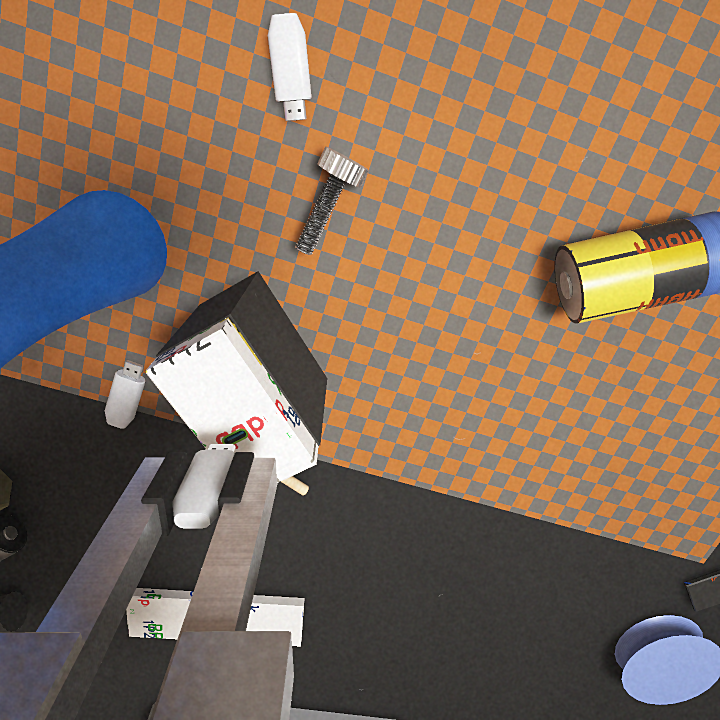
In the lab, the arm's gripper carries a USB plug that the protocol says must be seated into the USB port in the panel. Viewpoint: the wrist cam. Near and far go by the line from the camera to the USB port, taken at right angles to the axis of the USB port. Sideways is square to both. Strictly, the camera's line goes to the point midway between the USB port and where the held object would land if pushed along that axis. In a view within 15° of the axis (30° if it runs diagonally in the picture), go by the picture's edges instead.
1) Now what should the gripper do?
Twist the USB plug 29° counterclockwise, as seen from its tail end. Move the USB plug 2.7 mm right and 4.3 mm away from the camera. Then slide it straight in.

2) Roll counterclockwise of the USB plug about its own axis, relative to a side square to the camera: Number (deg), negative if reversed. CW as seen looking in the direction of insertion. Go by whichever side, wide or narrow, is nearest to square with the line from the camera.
24

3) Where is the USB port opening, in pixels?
(234, 437)

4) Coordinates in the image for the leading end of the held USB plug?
(222, 446)

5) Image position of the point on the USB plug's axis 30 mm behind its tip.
(197, 508)

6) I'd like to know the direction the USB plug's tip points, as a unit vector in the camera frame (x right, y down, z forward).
[-0.01, -0.40, 0.92]

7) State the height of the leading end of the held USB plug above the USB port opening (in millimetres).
13.7 mm

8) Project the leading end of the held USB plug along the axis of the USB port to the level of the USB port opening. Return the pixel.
(231, 424)
